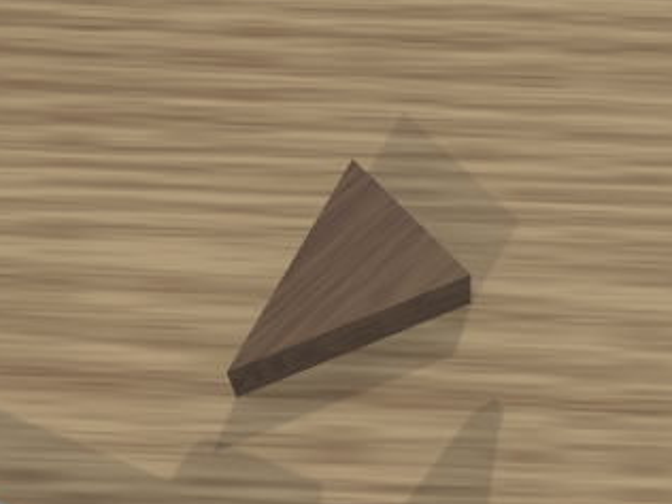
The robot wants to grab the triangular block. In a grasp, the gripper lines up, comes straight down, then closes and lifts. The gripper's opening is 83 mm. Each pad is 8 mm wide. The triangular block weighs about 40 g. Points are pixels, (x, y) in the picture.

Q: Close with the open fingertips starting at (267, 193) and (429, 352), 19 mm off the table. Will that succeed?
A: Yes.
